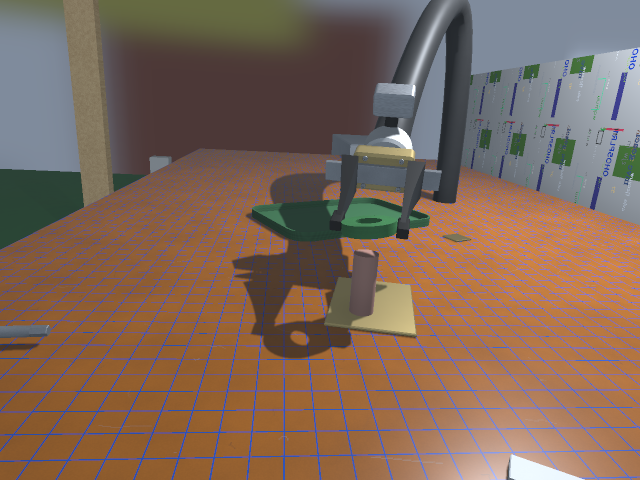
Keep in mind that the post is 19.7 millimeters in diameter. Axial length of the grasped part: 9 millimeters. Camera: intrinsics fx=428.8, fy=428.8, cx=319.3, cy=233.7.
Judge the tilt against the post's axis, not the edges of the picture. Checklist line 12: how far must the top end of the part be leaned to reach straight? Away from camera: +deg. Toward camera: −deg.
-2°
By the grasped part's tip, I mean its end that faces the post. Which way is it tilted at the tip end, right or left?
right
